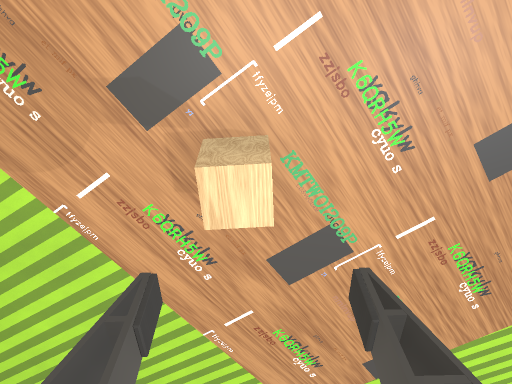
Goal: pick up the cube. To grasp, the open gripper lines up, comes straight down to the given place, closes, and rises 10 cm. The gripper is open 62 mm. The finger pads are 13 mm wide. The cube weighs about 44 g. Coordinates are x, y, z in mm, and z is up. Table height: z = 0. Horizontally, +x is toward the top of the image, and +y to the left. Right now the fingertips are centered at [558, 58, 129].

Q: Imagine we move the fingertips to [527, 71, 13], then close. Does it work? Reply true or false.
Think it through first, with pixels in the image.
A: Open fingertips: [185, 191] and [280, 189]
Their height above the table: 13 mm
Way in: clear.
The fingers overlap it by 28 mm from their tips.
Width at the pads: 41 mm
Once gripped, the pads press on it head-on.
Weight: about 44 g
Center of mass: [237, 181], 11 mm horizontally from the middle of where it's gripped
The pads can hold that.
Answer: true
